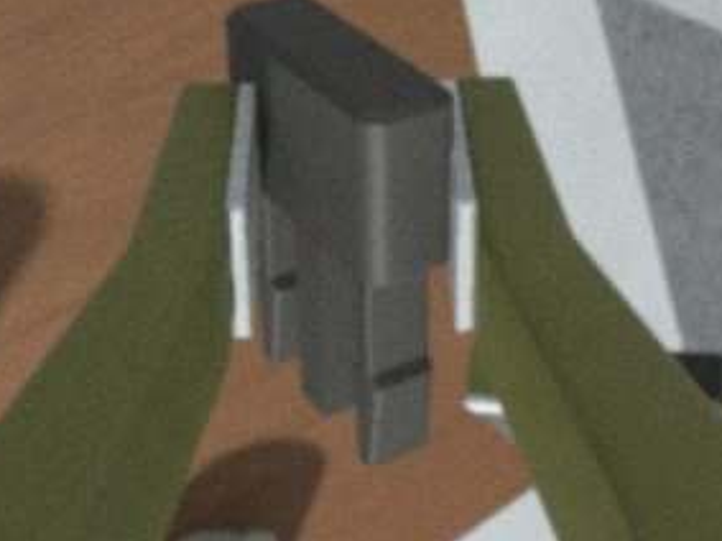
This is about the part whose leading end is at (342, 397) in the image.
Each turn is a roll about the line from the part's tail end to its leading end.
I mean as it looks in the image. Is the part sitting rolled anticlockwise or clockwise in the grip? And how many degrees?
31° anticlockwise
